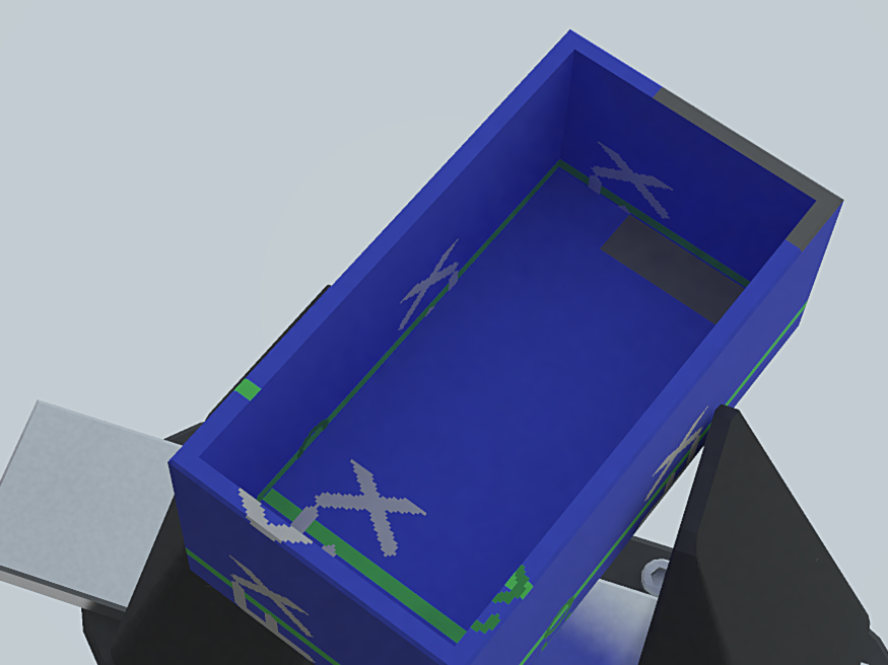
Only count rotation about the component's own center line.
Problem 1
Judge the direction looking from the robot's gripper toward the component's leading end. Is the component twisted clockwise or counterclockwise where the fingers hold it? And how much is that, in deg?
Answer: Counterclockwise, 19°
